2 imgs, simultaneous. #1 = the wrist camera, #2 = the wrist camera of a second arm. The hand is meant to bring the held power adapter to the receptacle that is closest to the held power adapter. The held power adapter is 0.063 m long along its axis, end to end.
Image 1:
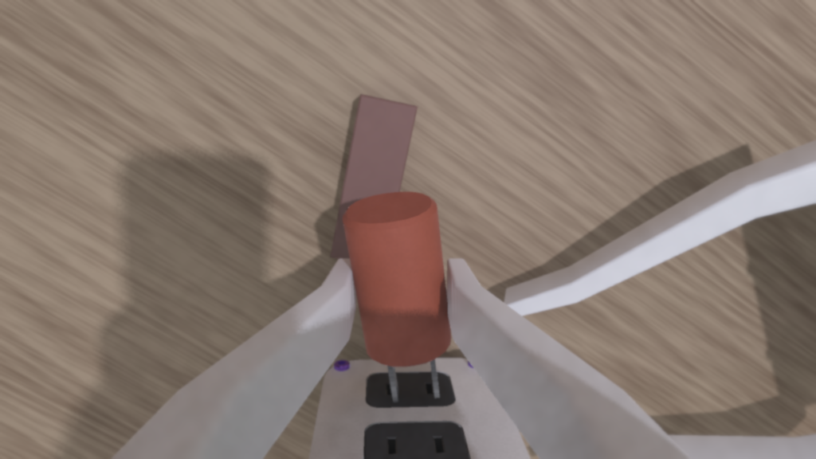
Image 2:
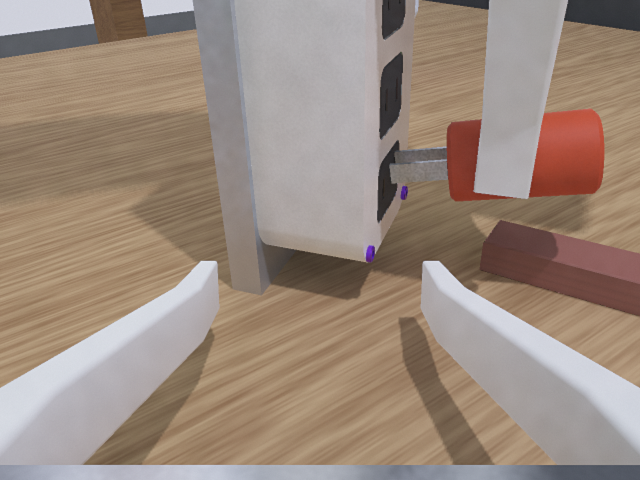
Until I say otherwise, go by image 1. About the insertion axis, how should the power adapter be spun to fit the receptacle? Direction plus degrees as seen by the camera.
CCW 2°

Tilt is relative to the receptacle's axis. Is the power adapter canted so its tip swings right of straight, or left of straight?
Right

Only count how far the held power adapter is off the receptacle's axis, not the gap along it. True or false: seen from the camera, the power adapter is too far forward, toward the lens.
True

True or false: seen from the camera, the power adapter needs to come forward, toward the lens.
False

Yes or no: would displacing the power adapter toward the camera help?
No

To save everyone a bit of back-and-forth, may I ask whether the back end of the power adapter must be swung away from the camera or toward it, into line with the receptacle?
Away

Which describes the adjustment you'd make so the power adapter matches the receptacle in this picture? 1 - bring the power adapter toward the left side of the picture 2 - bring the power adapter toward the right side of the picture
1
